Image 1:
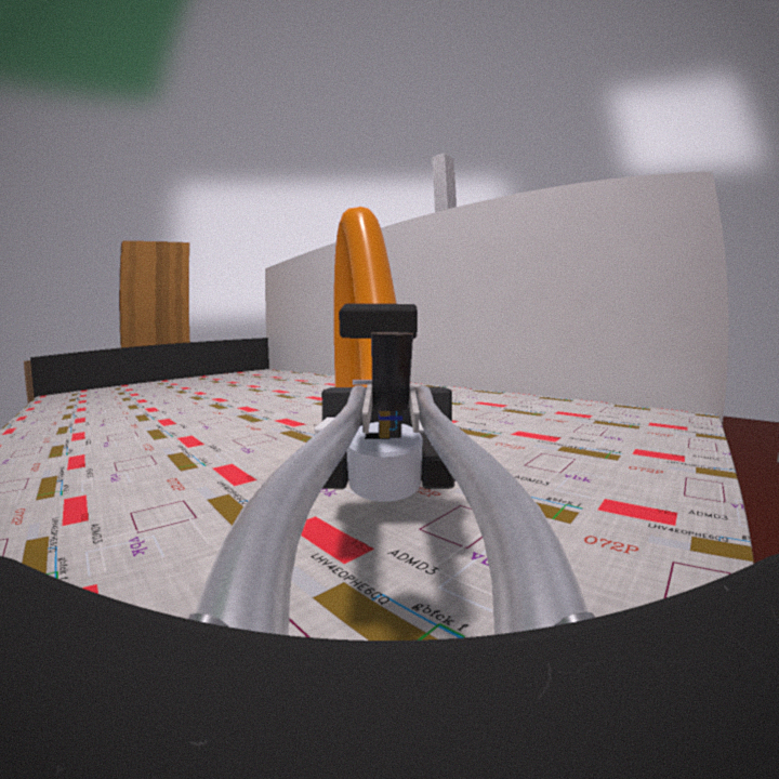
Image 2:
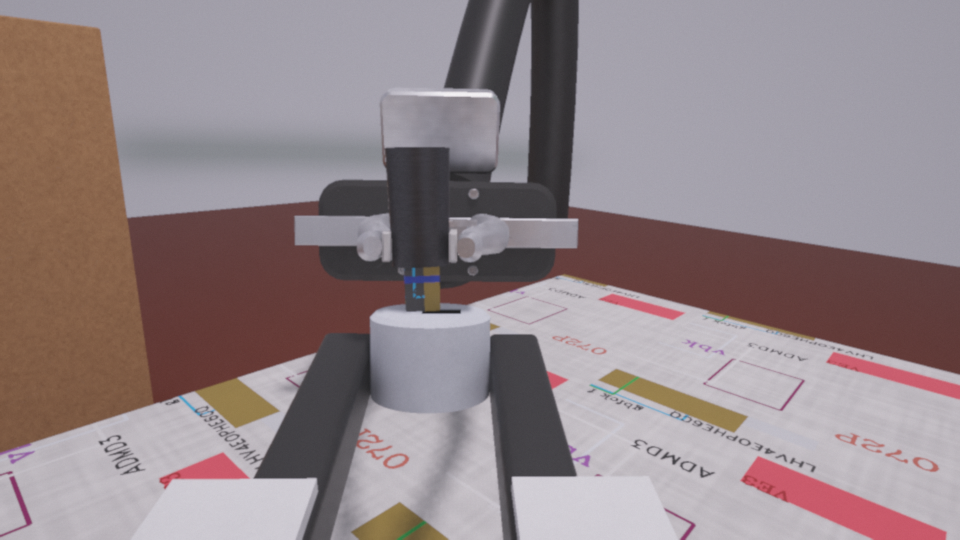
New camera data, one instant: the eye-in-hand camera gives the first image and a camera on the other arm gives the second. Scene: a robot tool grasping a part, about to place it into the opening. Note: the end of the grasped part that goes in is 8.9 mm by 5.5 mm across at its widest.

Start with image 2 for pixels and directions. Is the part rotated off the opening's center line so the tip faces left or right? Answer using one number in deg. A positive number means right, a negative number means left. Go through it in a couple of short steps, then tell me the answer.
Tip at (422, 309)
30 mm back along its center line: (418, 194)
If it were straight, that would be at (423, 194)
The difference has a component of 3.9 px left
At about 3.93 px/mm, that's 3.9 / 3.93 = 1.0 mm
Its back end leans asin(1.0 / 30) = 2° that way, so its tip points right
Answer: 2
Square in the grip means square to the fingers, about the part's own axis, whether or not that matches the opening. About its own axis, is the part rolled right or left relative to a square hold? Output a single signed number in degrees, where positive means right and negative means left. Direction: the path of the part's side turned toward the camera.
7
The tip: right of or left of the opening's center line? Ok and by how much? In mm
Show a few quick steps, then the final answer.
Tip at (422, 309), opening at (441, 311)
Gap along the axis ≈ 0.5 mm
Pushed straight in, it lands at (422, 310)
Its miss has a component of 19.1 px left
Scale that way ≈ 3.82 px/mm
Offset = 19.1 / 3.82 = 5.0 mm
Answer: left, 5.0 mm
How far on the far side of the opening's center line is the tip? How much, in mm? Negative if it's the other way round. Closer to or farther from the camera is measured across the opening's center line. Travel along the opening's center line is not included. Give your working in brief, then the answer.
Image 2: tip at (422, 309), opening at (441, 311)
Image 1: tip at (389, 435), opening at (377, 435)
Let g be the gap along the axis, d the offset away from image 2's camera, and s the offset to the right in image 2
s ≈ -5.0 mm
In image 2 it looks 0.7 mm out along the axis: 0.99 g + 0.17 d = 0.7
In image 1 it looks -0.1 mm out along the axis: 0.9 g - 0.43 d = -0.1
Solving: g = 0.5 mm, d = 1.3 mm
Answer: 1.3
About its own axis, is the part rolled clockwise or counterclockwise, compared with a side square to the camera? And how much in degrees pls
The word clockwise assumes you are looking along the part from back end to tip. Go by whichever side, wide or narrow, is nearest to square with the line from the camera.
counterclockwise, 3 degrees
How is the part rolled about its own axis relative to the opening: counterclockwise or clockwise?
counterclockwise
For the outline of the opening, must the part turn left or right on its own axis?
left
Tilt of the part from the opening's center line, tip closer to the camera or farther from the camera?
farther
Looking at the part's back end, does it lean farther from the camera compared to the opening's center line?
no
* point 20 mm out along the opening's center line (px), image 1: (376, 389)
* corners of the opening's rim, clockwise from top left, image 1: (365, 432), (389, 432), (389, 439), (364, 439)
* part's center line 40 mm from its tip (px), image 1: (392, 337)
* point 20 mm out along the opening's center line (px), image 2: (442, 235)
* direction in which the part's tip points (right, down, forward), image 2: [0.01, 0.99, 0.17]
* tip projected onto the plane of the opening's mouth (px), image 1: (389, 436)
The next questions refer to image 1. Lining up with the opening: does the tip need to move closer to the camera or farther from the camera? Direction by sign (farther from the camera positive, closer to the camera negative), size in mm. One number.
1.2
